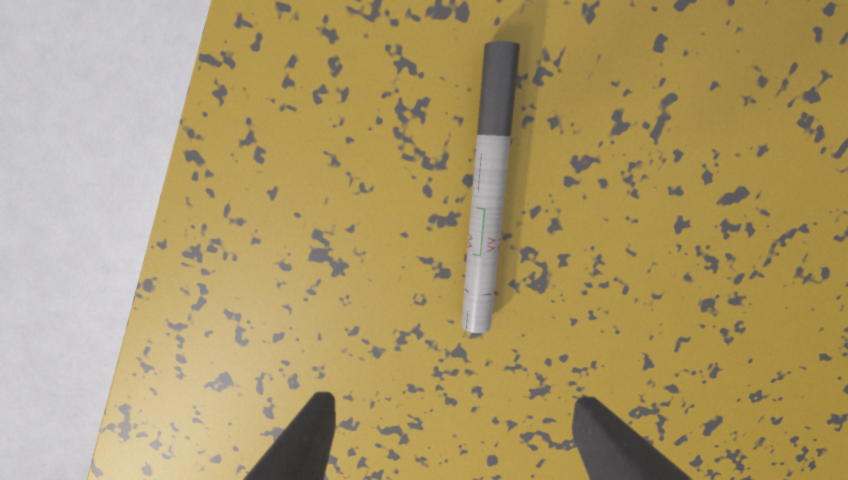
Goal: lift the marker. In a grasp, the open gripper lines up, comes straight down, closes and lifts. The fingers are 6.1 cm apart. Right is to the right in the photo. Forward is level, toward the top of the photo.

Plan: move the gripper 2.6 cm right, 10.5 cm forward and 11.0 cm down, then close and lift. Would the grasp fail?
No.
